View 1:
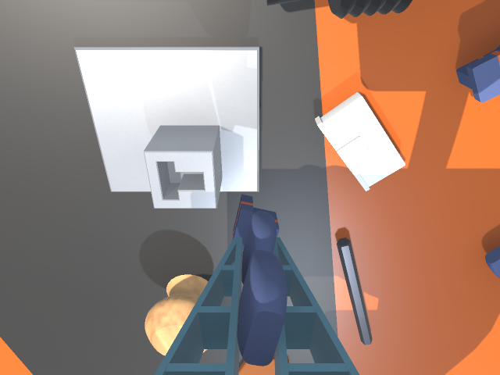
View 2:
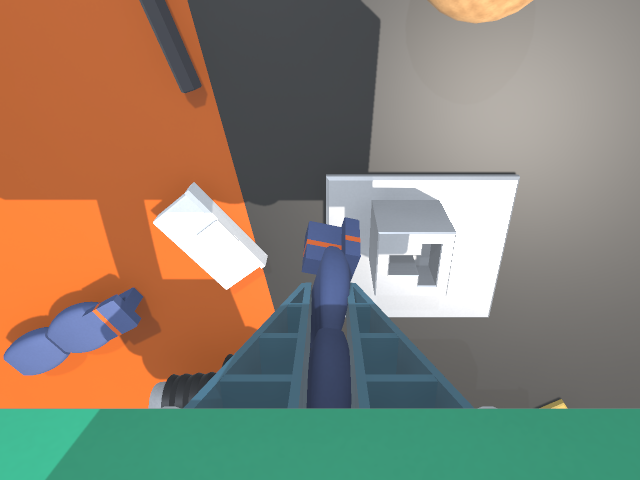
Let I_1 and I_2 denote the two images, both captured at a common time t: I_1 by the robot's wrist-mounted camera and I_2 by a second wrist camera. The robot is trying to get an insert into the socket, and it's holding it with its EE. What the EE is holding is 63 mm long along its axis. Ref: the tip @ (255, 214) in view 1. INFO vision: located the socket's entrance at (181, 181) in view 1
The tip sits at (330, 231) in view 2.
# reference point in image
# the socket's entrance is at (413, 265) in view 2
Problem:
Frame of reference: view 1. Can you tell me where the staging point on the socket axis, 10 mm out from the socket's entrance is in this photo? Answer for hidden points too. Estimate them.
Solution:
(176, 197)
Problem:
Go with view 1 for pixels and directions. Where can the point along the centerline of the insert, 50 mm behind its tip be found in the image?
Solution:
(260, 298)
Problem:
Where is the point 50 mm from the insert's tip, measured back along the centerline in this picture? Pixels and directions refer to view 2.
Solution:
(324, 389)
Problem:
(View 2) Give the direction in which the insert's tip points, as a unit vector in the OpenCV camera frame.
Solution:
[0.03, -0.67, 0.74]
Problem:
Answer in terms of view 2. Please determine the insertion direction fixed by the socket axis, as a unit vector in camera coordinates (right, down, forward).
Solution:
[0.00, -0.49, 0.87]
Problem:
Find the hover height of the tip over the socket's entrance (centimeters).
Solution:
0.18 cm
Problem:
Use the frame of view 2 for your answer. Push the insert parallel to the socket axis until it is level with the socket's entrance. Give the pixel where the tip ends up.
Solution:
(330, 229)
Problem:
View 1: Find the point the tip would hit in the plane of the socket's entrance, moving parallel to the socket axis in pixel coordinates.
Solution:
(255, 211)
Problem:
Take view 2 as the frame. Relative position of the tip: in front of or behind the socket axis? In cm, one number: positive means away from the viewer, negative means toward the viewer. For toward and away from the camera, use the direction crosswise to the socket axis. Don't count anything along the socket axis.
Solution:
-1.78
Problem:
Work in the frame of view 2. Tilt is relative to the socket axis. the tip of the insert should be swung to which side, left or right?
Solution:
left
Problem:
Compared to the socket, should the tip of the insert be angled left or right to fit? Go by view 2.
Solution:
Left.
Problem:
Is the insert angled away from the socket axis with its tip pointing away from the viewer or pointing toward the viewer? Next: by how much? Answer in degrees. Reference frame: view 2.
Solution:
Toward, 13°
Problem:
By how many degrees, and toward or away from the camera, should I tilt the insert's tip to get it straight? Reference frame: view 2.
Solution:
13 degrees, away from the camera.
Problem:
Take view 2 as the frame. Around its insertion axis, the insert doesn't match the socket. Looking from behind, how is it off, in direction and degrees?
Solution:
Clockwise by 14°
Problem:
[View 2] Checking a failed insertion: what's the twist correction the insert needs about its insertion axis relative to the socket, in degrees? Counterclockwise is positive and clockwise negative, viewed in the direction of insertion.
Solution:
14°
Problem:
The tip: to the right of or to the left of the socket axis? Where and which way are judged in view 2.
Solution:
Left
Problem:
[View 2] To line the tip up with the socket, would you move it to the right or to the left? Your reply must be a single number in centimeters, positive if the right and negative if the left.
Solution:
2.31
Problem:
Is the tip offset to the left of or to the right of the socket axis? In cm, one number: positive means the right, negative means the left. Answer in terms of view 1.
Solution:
2.81
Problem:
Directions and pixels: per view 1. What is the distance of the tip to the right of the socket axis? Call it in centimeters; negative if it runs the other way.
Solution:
2.81
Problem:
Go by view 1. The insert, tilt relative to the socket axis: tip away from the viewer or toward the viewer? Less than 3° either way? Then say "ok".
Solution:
Away
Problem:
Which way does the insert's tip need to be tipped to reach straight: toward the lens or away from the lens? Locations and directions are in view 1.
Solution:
Toward the lens, by 13°.
